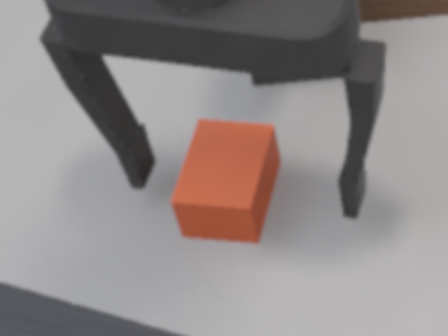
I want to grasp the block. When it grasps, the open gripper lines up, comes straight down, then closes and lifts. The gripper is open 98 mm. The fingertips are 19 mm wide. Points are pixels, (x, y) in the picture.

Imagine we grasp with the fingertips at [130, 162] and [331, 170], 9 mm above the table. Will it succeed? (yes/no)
yes
